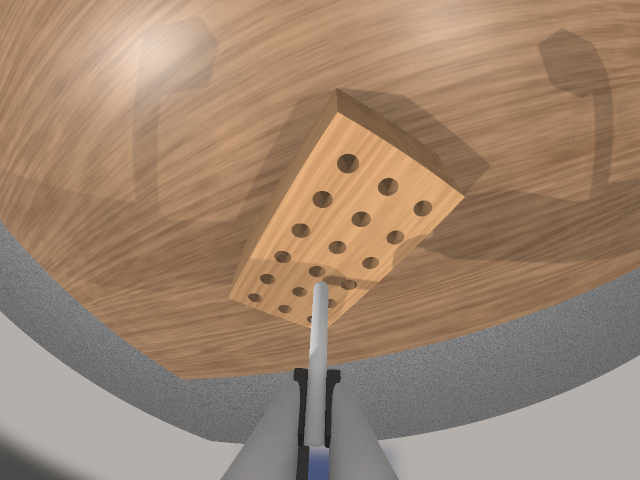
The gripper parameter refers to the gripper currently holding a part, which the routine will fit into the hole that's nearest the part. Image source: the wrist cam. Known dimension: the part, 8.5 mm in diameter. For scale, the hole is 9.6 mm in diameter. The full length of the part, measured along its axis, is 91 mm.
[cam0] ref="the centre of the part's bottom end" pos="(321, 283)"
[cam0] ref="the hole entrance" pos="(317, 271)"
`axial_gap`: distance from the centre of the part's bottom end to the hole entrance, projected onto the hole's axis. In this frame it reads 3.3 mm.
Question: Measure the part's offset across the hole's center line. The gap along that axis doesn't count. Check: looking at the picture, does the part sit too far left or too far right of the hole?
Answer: Too far right
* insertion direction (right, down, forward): [0.03, -0.67, 0.74]

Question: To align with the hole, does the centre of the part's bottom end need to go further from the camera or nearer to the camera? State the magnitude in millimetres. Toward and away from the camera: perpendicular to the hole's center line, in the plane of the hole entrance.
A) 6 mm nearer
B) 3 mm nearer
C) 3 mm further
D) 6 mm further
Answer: A

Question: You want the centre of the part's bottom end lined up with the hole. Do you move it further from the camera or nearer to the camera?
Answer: nearer
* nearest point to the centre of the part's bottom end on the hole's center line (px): (316, 275)
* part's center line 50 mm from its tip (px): (317, 361)
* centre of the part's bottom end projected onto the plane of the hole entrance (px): (321, 278)
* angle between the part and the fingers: 15.9°
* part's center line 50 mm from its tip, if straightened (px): (317, 361)
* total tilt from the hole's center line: 0.0°
